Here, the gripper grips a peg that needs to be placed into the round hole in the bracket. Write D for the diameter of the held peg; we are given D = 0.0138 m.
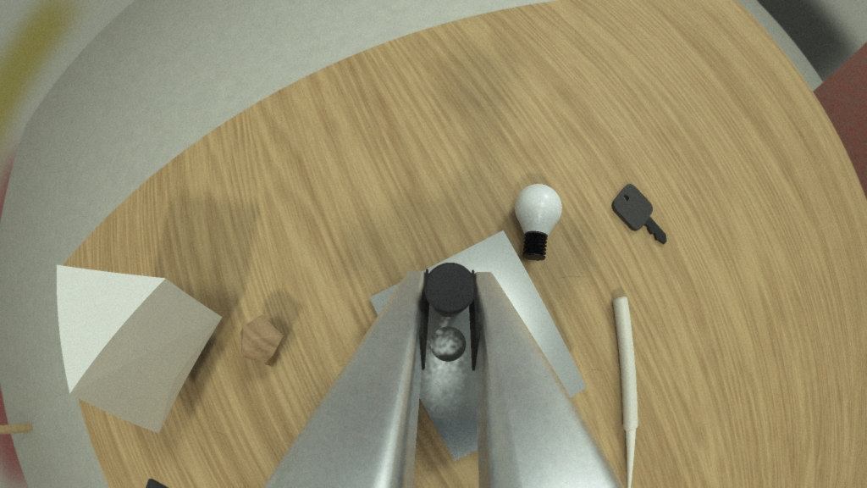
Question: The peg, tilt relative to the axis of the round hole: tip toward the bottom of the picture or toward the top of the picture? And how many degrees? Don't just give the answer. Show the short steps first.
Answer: Tip at (448, 301)
50 mm back along its center line: (450, 289)
If it were straight, that would be at (450, 288)
The difference has a component of 1.1 px toward the bottom of the picture
At about 3.57 px/mm, that's 1.1 / 3.57 = 0.3 mm
Its back end leans asin(0.3 / 50) = 0° that way
Final answer: 0°

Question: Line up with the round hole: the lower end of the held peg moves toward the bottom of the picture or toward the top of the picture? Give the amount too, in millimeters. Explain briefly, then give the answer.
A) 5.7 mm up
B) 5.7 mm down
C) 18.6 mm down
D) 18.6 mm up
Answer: Tip at (448, 301), round hole at (448, 344)
Gap along the axis ≈ 1.4 mm
Pushed straight in, it lands at (448, 301)
Its miss has a component of 42.5 px toward the top of the picture
Scale that way ≈ 2.29 px/mm
Offset = 42.5 / 2.29 = 18.6 mm
Final answer: C
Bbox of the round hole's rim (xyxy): [430, 326, 466, 361]
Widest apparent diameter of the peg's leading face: 29 px
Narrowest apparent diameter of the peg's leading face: 28 px
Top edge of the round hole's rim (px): (448, 326)
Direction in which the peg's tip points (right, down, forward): [0.02, 0.24, 0.97]
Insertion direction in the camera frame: [0.02, 0.25, 0.97]
